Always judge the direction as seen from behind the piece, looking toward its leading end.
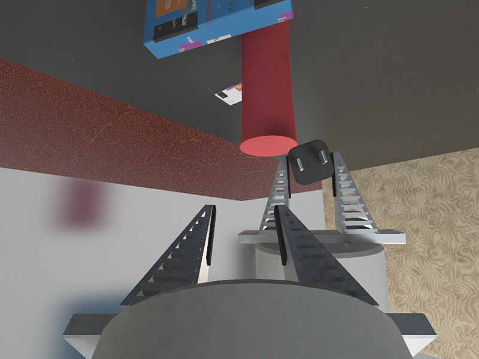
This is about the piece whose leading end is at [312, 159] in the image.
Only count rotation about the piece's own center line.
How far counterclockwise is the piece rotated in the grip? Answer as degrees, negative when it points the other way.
-14
